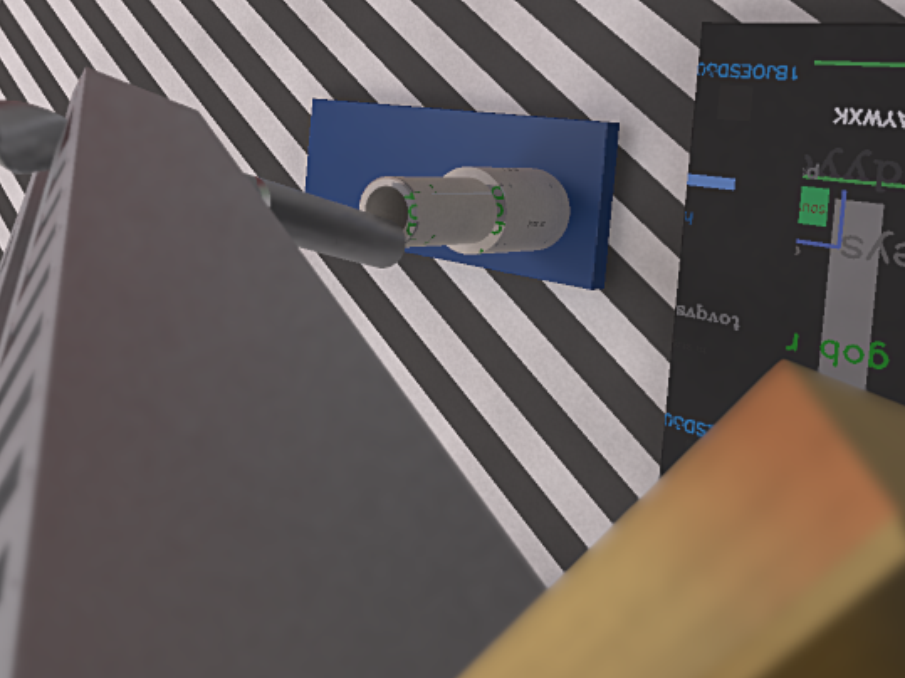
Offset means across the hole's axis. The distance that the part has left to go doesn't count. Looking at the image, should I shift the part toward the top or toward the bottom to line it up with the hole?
Shift it toward the top of the image.

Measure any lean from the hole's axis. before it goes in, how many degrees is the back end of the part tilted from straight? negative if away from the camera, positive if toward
+9°

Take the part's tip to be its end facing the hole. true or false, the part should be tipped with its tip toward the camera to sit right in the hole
true

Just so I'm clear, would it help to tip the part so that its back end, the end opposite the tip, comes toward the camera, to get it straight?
No

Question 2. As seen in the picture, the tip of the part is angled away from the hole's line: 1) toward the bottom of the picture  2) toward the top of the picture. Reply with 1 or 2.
1
